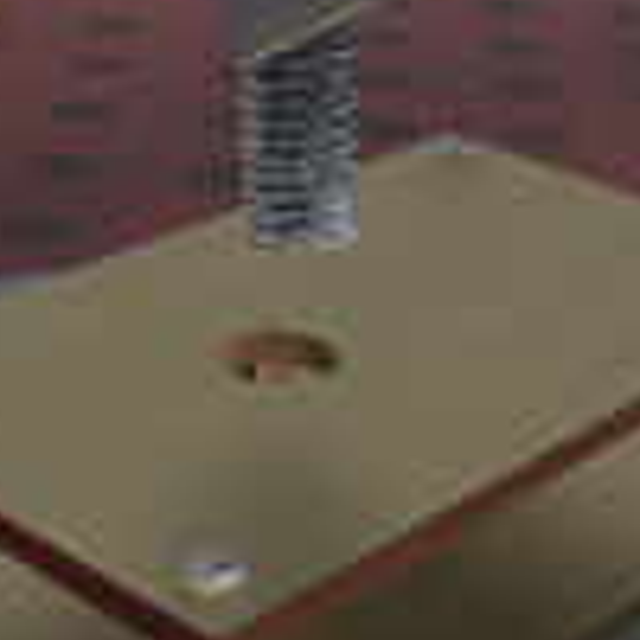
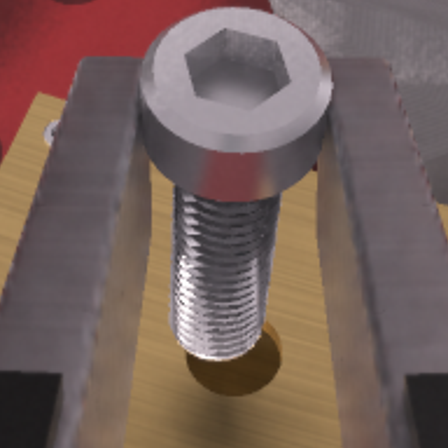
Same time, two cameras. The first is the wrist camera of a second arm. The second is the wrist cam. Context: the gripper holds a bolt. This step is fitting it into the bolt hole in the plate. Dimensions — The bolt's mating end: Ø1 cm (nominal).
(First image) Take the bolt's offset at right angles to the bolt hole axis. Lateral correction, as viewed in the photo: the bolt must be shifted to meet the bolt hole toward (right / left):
Left
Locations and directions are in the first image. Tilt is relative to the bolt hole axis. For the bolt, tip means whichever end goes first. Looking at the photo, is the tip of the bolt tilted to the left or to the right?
To the right.
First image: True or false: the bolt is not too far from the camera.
True
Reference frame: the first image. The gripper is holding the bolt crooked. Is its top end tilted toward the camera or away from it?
away
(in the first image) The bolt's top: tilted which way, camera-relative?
Away from the camera.
